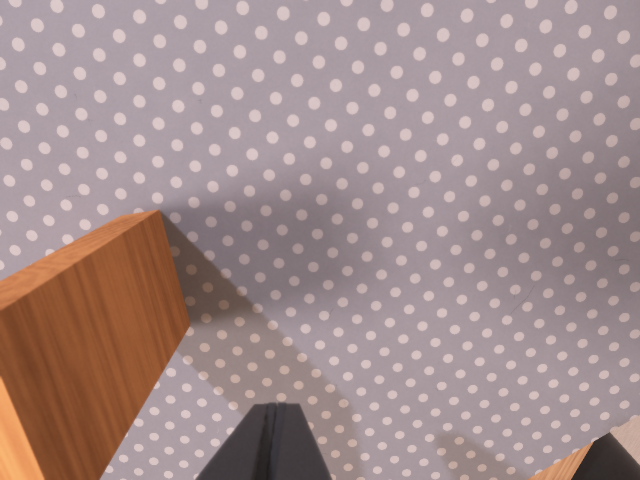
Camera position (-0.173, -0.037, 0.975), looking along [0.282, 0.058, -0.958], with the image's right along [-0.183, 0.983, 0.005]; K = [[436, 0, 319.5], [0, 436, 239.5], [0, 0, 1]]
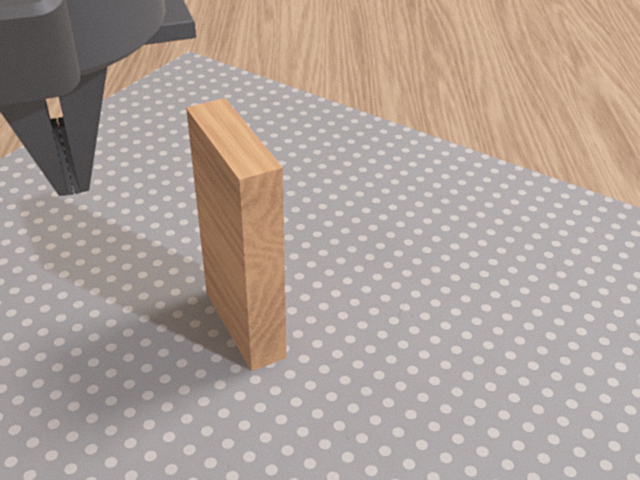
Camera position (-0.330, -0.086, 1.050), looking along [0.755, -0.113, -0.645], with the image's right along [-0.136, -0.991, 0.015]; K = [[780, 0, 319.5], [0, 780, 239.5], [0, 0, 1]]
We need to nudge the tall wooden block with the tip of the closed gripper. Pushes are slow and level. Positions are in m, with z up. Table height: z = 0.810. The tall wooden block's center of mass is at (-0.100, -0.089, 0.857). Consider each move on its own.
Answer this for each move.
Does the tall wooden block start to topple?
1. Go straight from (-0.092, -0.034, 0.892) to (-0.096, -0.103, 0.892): Yes
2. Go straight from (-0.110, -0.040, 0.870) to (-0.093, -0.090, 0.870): Yes
